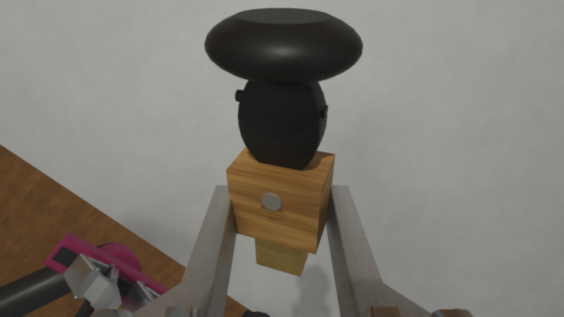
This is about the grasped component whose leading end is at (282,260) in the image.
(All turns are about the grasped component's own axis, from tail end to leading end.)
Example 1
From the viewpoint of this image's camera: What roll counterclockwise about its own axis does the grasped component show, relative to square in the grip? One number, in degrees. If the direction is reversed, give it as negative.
-19
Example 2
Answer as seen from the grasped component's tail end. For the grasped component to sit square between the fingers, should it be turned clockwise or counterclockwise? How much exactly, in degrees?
19° counterclockwise
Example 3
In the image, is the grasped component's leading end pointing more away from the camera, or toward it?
away
